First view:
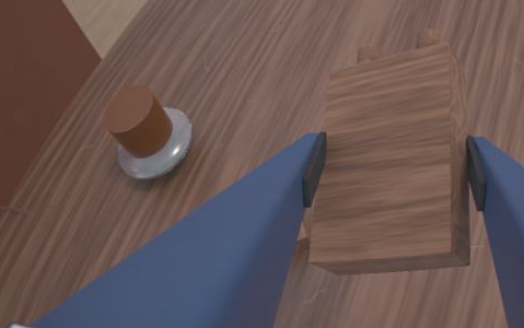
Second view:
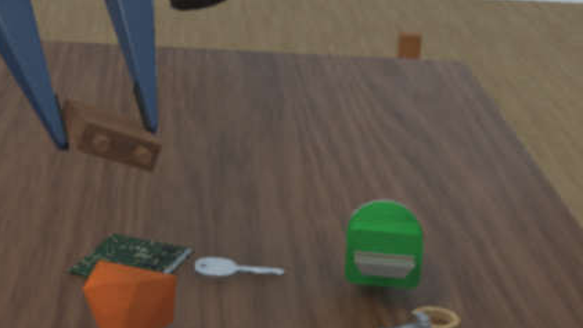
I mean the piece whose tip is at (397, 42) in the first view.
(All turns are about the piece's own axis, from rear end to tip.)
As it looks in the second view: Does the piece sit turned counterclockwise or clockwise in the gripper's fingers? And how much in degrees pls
clockwise, 26°
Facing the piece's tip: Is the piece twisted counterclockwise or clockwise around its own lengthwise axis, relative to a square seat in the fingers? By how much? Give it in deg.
clockwise, 26°
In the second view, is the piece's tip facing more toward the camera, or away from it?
toward
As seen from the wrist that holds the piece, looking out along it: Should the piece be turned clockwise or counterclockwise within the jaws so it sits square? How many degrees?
clockwise, 26°
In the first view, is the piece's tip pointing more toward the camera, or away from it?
away
